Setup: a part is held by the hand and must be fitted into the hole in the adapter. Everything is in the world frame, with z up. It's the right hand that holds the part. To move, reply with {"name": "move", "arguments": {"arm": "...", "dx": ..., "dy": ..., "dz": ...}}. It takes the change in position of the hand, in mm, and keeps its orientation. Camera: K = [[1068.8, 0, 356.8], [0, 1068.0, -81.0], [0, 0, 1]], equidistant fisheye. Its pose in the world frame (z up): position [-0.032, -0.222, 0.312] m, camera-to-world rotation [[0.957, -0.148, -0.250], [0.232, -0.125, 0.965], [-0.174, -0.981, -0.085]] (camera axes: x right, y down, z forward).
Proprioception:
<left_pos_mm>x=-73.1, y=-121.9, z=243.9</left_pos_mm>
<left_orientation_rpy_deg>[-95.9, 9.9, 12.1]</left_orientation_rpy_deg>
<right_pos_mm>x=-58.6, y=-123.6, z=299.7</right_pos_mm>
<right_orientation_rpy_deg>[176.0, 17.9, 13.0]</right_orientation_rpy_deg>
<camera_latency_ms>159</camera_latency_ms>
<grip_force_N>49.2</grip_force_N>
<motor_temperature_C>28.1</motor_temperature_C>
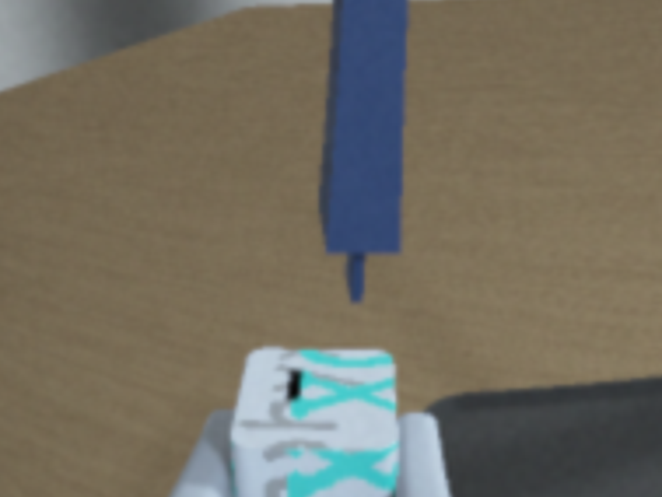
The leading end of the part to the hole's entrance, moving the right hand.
{"name": "move", "arguments": {"arm": "right", "dx": -7.8, "dy": -2.3, "dz": -10.0}}

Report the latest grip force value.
49.2 N

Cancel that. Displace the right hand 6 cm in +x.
{"name": "move", "arguments": {"arm": "right", "dx": 60.0, "dy": 0.0, "dz": 0.0}}
